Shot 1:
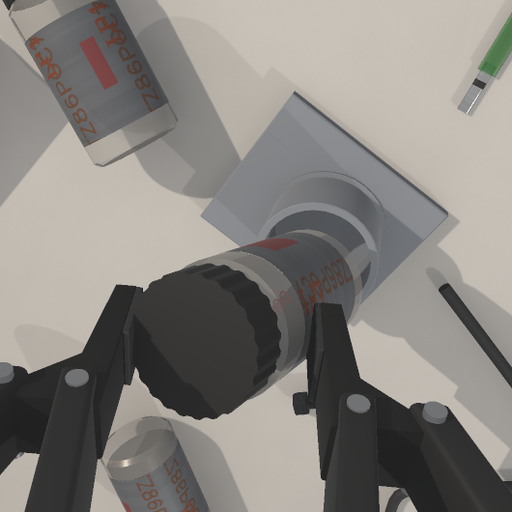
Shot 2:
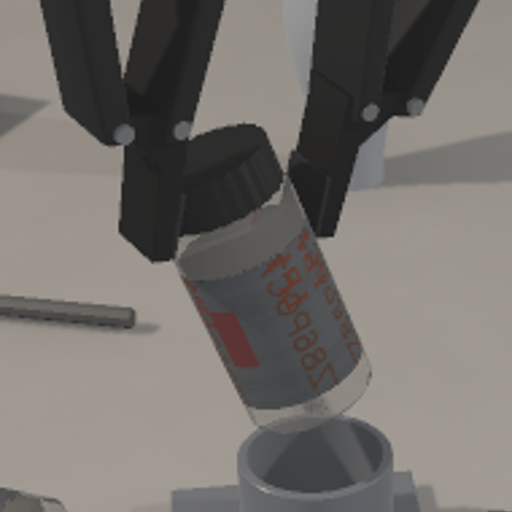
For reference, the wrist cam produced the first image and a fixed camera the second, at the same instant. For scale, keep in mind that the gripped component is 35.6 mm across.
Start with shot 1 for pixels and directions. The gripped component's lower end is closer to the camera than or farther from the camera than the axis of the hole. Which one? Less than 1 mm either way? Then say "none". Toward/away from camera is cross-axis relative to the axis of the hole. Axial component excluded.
none
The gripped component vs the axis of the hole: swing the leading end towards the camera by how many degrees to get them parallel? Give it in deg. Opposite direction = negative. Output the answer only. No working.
10
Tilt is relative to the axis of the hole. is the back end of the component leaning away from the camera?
no
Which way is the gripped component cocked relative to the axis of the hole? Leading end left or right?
right
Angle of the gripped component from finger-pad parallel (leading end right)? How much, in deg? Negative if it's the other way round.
26
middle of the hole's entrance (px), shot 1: [314, 261]
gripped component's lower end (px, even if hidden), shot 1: [309, 283]
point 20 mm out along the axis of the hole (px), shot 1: [307, 287]
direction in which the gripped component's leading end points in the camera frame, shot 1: [0.46, -0.14, 0.87]
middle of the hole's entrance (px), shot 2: [314, 453]
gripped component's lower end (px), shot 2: [313, 397]
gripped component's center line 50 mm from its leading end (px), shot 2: [241, 240]
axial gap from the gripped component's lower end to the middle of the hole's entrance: 18.0 mm
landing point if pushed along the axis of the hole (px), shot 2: [315, 452]
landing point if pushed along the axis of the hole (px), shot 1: [316, 261]
